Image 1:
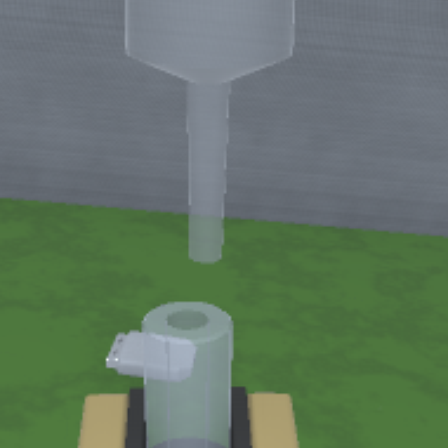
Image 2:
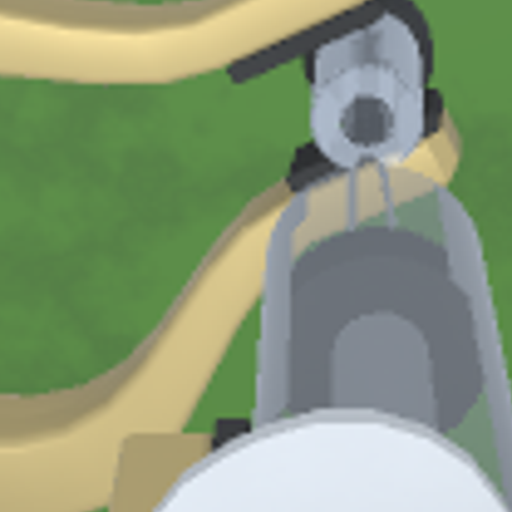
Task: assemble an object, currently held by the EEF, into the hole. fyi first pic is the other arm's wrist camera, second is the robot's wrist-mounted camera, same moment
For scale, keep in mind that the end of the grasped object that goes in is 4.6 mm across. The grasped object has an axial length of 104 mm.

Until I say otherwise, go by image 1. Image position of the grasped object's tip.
(205, 256)
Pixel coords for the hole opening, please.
(187, 319)
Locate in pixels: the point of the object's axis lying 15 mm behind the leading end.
(207, 131)
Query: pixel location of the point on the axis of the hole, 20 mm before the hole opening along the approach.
(186, 163)
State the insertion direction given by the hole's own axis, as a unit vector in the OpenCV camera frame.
[0.01, 0.89, 0.45]
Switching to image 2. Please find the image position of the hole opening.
(367, 121)
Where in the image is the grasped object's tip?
(367, 174)
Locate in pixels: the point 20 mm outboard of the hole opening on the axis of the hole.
(366, 188)
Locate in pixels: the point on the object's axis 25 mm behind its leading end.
(374, 272)
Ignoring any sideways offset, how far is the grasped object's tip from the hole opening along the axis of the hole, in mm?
8.8 mm
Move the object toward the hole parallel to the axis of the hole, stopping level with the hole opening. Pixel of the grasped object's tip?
(368, 145)
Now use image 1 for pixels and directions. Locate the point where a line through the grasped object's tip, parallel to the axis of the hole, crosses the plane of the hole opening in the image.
(205, 323)
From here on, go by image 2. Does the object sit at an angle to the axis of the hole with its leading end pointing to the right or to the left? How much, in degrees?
1° left
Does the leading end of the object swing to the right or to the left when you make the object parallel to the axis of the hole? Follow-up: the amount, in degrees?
1° right
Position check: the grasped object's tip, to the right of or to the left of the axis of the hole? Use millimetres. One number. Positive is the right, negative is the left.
0.1
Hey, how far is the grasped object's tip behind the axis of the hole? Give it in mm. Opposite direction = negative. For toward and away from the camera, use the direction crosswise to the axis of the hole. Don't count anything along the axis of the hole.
2.4
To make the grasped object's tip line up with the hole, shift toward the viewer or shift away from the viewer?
toward
